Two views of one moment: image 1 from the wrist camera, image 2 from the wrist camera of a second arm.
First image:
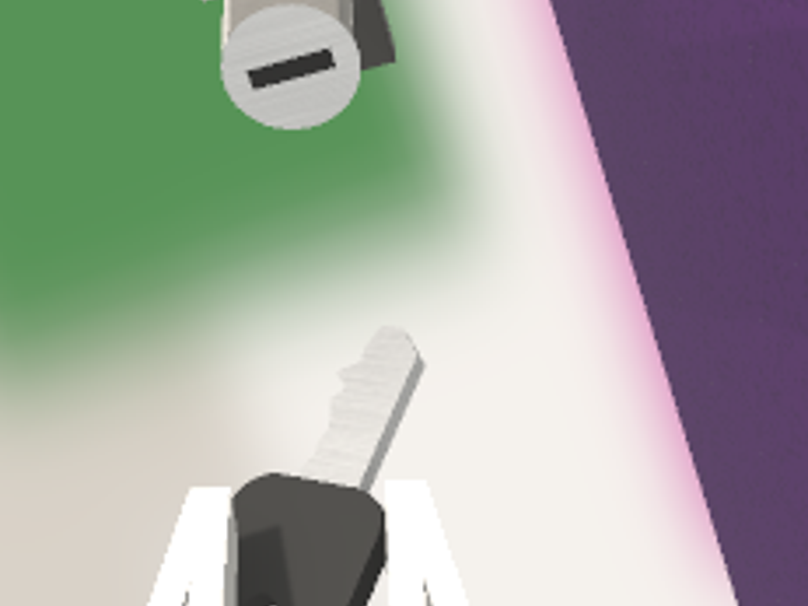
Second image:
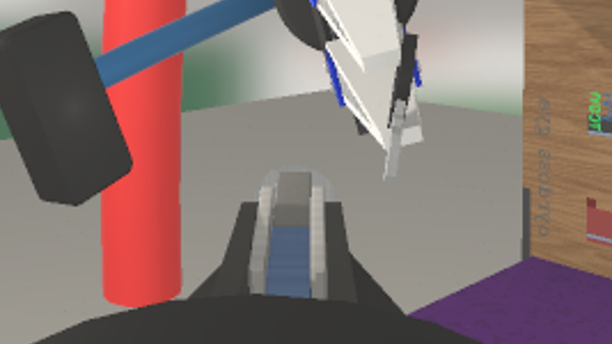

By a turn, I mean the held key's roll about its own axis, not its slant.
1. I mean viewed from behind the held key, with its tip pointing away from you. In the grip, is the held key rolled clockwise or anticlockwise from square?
anticlockwise
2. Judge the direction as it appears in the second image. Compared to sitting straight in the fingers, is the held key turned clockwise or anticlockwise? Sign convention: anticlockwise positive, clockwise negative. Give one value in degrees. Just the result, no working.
-26
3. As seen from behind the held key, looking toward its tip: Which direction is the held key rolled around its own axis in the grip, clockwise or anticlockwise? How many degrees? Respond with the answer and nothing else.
anticlockwise, 26°
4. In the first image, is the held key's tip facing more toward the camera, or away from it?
away
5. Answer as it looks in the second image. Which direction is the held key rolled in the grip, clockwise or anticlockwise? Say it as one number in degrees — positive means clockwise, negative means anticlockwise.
26
